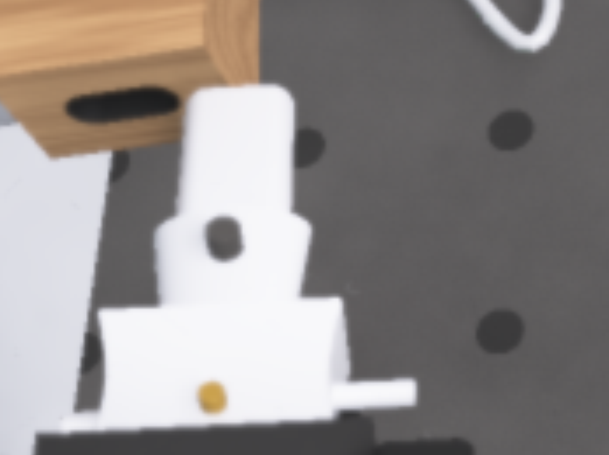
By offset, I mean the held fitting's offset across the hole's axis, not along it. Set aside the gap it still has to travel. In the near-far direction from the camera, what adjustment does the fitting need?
Move it farther from the camera.
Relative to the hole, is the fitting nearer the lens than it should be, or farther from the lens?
Nearer
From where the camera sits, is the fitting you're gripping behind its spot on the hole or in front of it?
In front
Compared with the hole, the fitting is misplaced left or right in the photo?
Right
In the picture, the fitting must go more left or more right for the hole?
More left
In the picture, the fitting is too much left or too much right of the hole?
Too much right
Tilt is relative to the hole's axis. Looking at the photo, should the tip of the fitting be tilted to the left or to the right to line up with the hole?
To the left.
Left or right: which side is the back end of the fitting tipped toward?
Left
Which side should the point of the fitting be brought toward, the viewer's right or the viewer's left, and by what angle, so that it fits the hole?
The viewer's left, 2°
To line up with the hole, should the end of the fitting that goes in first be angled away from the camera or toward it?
toward
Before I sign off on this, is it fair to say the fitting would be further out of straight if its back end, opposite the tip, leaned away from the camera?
No
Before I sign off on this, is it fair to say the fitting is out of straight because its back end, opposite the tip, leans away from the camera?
No
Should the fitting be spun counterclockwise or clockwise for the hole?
Counterclockwise
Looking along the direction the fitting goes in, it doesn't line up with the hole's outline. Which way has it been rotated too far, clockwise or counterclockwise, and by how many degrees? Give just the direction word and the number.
clockwise 11
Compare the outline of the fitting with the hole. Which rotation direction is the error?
Clockwise
